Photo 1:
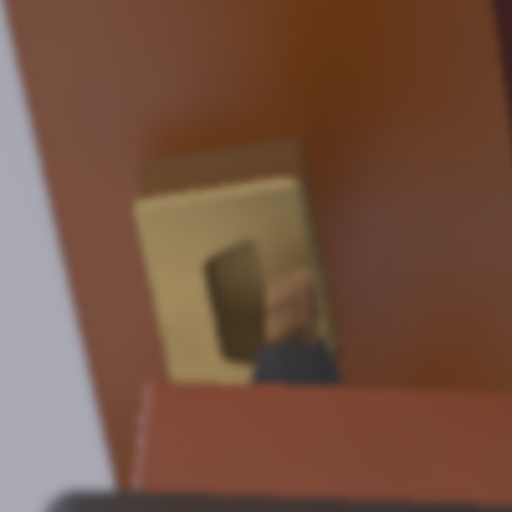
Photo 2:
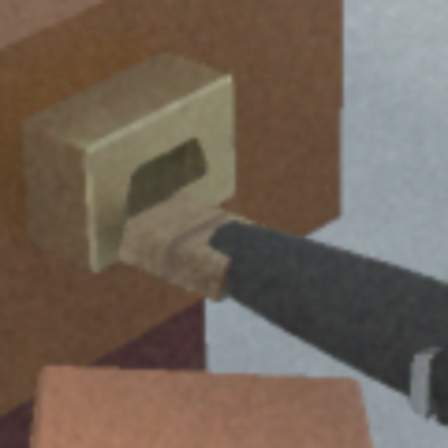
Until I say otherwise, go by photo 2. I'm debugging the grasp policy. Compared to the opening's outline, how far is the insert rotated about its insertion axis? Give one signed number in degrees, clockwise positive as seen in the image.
4°
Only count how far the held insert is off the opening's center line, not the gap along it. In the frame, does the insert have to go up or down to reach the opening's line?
It has to go up in the frame.
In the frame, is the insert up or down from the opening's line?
It's down from the line in the frame.
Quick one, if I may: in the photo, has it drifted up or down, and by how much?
Down, 4.0 mm
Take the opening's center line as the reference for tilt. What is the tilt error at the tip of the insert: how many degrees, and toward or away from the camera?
3° toward the camera
